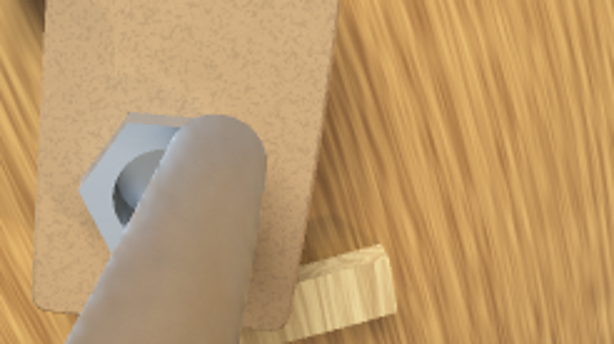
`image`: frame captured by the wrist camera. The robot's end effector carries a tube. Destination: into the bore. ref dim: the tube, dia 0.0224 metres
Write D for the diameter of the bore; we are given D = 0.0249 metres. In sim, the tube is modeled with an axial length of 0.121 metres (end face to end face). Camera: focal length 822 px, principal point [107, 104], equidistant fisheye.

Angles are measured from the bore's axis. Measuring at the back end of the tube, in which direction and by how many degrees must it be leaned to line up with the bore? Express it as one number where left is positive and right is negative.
-9°
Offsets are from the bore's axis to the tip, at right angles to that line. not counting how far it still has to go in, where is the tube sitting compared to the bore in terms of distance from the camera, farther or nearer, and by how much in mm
nearer, 11.4 mm
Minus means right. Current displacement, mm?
-12.2 mm
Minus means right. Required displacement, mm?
12.2 mm
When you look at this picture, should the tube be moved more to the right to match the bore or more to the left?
left
